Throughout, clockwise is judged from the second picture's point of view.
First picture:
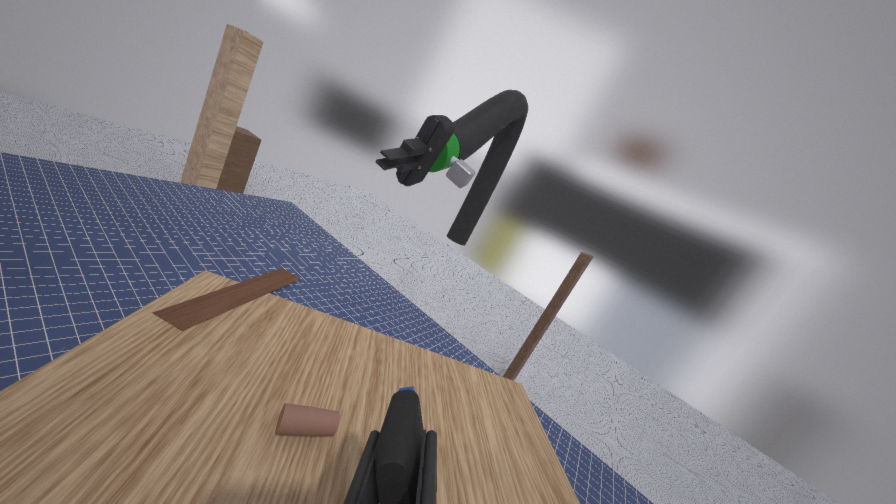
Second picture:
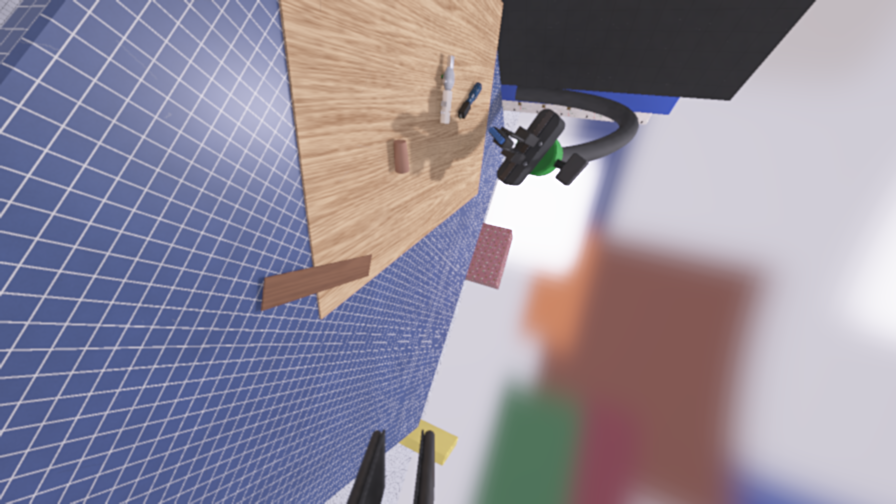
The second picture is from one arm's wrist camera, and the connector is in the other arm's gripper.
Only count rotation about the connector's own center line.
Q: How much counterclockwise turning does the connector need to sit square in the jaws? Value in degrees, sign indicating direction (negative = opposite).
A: 8
